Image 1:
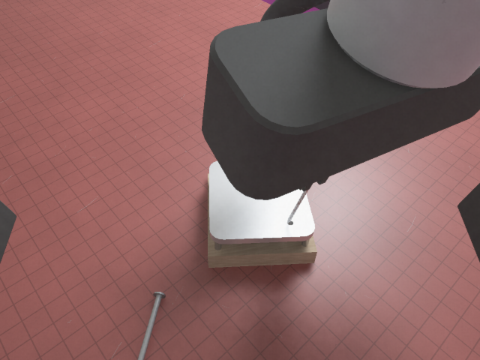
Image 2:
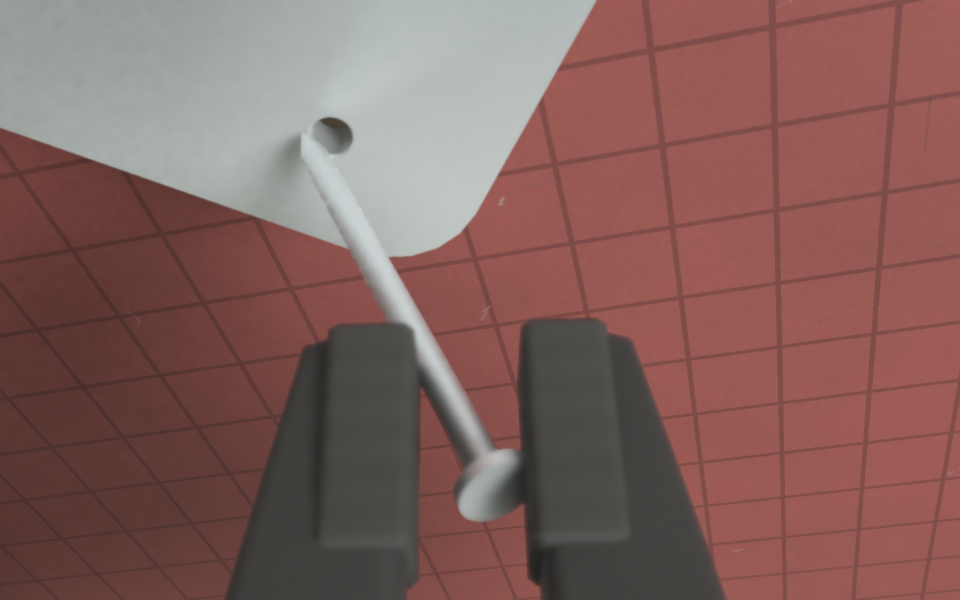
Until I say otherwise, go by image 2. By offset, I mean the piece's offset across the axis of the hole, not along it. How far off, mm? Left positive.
2.7 mm

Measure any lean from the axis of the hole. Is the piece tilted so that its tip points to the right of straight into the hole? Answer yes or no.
no

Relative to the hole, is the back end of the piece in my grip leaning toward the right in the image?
Yes

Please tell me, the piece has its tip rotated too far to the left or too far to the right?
Too far to the left.
